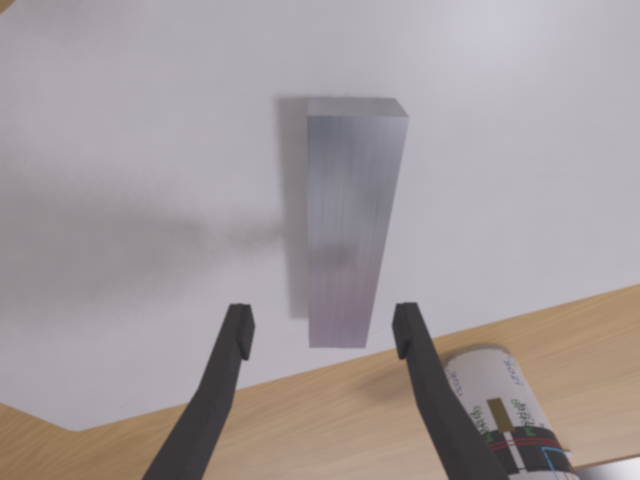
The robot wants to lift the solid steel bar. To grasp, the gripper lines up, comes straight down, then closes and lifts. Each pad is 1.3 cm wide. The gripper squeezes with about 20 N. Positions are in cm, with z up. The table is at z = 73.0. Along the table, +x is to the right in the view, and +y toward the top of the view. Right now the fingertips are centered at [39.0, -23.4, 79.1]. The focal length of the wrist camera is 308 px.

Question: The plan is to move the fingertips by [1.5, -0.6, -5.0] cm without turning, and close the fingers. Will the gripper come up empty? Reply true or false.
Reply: false

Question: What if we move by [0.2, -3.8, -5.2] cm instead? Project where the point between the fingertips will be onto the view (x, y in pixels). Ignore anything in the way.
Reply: [326, 282]

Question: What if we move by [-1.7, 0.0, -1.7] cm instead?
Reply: [281, 280]

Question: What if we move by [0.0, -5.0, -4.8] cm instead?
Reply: [322, 301]

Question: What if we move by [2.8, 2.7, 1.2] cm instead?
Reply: [425, 287]

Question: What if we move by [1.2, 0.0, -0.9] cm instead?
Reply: [354, 295]

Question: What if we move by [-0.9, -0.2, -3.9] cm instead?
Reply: [303, 249]

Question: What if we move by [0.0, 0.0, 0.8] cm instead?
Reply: [323, 334]

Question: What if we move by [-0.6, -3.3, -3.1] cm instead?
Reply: [310, 305]
